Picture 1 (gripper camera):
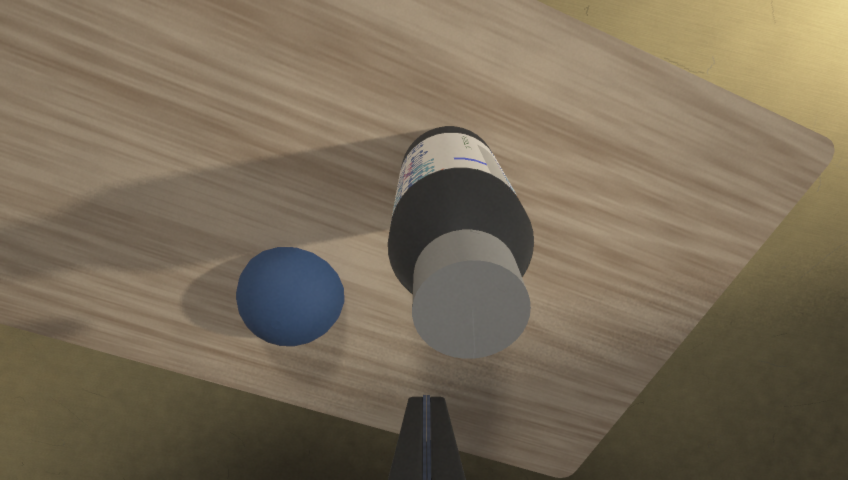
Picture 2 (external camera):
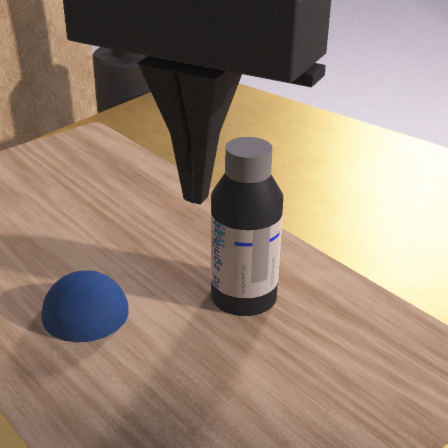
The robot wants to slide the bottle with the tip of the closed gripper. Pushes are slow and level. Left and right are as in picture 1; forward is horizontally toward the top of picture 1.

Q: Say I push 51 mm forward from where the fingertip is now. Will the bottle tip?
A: Yes
